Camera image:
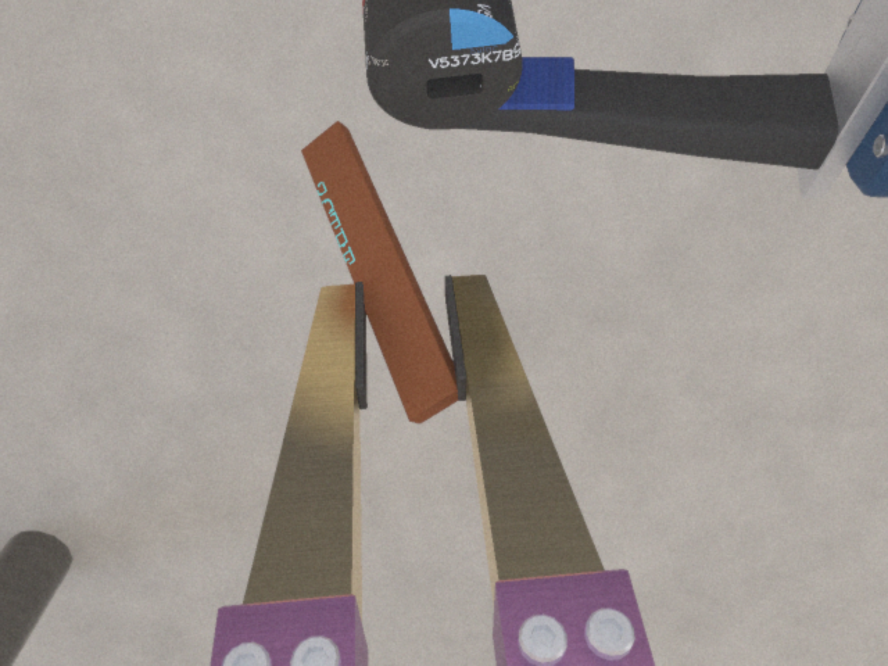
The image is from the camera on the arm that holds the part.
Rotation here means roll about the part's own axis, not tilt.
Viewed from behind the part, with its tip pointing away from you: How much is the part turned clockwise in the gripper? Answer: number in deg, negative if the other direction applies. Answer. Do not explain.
-31
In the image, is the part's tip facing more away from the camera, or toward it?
away
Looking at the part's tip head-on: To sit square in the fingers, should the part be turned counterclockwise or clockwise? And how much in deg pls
counterclockwise, 31°
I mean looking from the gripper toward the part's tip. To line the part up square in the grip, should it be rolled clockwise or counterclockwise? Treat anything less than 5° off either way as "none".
clockwise
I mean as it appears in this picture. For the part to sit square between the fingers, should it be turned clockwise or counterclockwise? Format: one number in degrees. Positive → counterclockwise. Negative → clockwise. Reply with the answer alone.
-31
